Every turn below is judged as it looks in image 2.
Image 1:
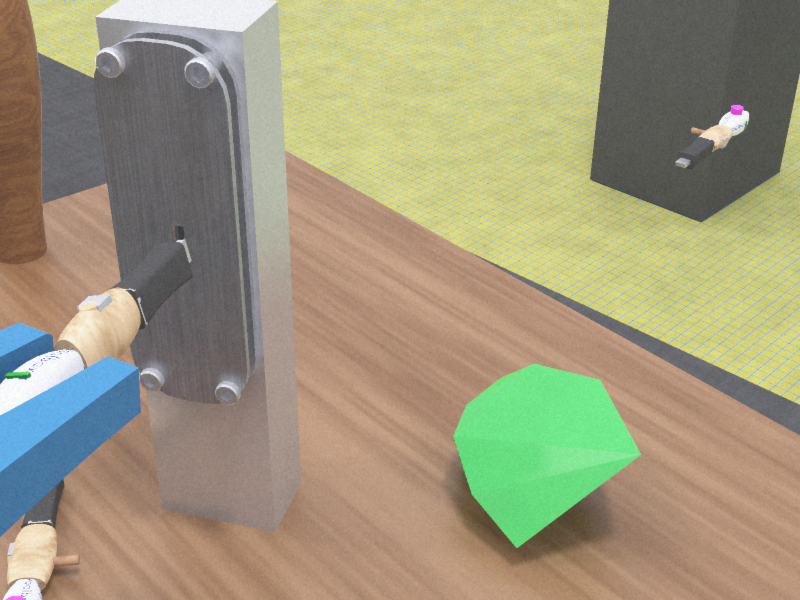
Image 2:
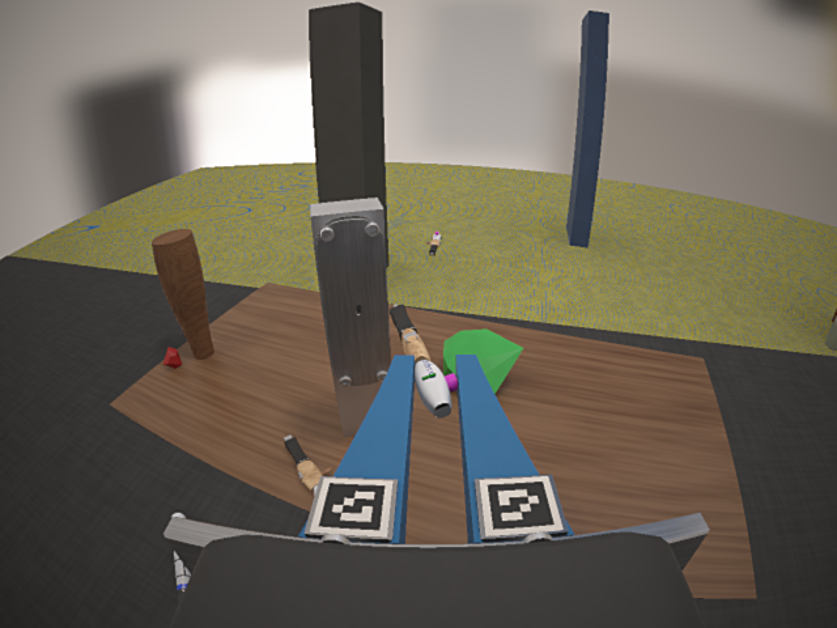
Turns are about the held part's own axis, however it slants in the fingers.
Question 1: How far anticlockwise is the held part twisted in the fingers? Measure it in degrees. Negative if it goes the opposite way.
+13.9

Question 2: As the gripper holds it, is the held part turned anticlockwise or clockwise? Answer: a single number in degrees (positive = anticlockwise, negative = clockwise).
+13.9
